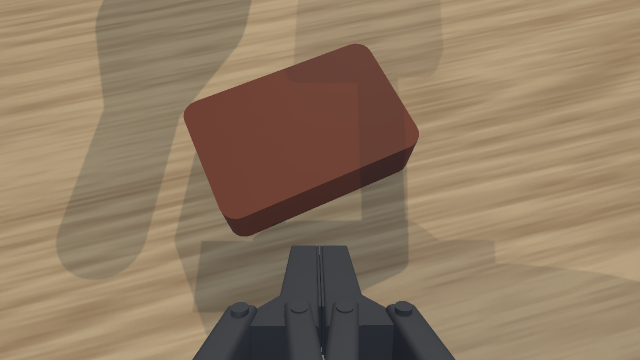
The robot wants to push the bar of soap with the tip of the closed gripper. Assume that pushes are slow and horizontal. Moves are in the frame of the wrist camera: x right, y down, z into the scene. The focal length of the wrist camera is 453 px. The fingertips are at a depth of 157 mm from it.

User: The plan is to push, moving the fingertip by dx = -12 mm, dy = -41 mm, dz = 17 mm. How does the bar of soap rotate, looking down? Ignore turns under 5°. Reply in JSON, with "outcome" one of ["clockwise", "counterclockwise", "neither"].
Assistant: {"outcome": "clockwise"}

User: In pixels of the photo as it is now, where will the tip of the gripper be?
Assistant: (287, 149)

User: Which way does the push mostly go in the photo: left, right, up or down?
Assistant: up

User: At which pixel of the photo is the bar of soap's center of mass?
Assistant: (301, 138)

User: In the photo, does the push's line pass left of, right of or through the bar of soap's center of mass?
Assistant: Left of it
